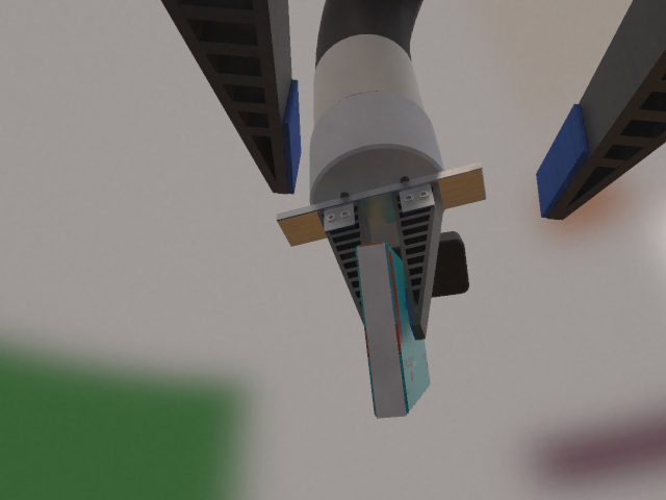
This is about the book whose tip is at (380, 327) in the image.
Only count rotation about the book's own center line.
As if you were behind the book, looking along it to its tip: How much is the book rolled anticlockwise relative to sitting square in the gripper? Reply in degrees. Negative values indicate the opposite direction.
5
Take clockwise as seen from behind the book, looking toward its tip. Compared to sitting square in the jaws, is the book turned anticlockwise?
Yes
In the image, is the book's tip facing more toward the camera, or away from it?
Toward
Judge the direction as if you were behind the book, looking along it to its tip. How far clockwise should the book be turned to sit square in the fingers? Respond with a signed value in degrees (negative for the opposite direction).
5
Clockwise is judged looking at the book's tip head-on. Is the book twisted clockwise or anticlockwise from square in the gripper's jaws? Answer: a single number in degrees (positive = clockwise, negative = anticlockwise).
5
